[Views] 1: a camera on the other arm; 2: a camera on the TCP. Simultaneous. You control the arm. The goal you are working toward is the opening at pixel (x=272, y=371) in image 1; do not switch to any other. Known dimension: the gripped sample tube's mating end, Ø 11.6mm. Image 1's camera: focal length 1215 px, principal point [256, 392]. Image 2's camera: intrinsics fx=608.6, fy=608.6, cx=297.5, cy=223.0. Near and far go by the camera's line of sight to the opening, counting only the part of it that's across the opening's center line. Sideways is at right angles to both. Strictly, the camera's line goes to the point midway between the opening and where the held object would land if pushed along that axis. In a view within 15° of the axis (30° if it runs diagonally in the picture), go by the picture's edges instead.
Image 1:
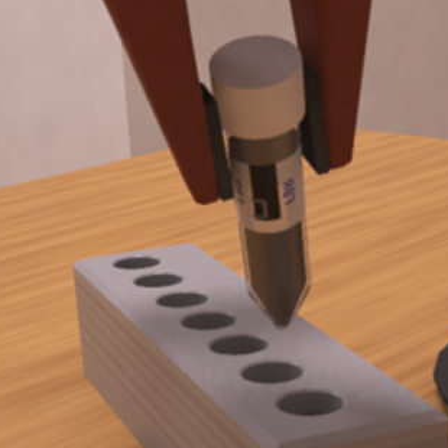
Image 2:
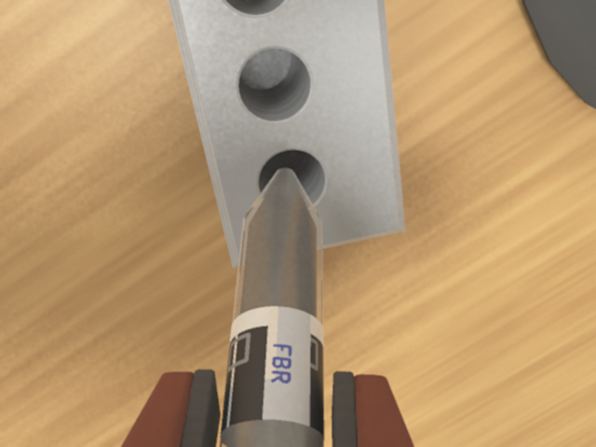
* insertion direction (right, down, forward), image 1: [0.04, 0.92, 0.38]
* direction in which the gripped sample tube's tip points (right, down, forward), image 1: [0.09, 0.65, 0.75]
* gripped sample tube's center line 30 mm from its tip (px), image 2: [276, 347]
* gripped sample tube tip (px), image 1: [283, 325]
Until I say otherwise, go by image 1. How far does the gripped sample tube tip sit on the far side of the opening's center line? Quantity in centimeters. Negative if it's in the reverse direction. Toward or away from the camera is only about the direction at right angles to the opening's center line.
-1.06
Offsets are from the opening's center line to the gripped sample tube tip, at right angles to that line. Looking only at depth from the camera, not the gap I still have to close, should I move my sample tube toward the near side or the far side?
Toward the far side.
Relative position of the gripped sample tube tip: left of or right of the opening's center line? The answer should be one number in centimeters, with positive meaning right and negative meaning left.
0.25
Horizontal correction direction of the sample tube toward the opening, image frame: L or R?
L
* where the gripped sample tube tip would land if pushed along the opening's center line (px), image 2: [275, 148]
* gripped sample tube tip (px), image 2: [285, 174]
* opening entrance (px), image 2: [275, 86]
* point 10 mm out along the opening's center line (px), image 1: [270, 322]
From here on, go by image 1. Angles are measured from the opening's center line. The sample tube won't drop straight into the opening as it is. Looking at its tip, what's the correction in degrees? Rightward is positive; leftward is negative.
-3°
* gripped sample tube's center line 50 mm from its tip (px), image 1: [258, 97]
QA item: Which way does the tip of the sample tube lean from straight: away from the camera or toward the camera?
The tip leans 27° away from the camera.
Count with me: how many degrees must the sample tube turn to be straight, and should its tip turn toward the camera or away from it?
27 degrees, toward the camera.
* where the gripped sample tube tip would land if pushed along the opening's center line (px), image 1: [285, 391]
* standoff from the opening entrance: 1.31 cm
